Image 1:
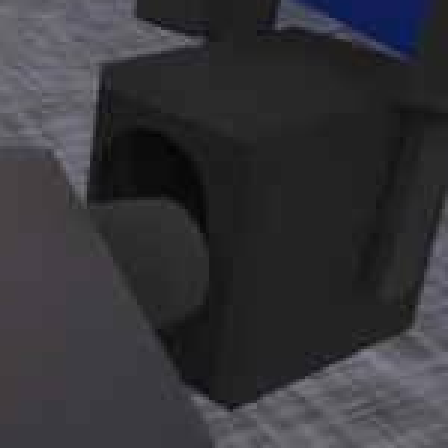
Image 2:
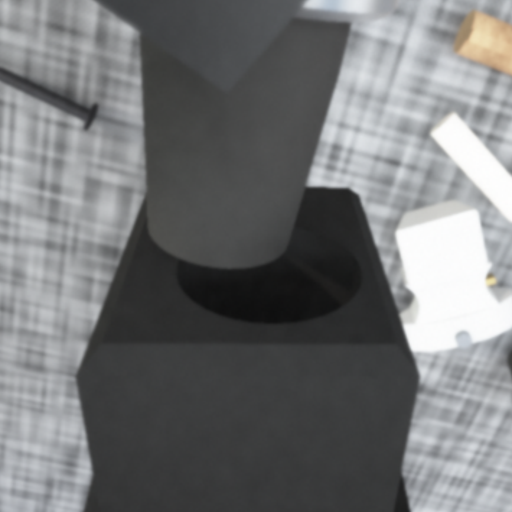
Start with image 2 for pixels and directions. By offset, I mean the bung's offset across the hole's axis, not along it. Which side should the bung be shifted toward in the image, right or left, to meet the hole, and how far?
Right, 6.1 mm
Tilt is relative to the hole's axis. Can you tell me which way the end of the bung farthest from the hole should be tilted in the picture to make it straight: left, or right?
Left
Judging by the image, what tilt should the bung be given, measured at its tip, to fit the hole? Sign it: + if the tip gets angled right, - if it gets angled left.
7°
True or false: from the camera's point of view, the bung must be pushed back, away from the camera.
False
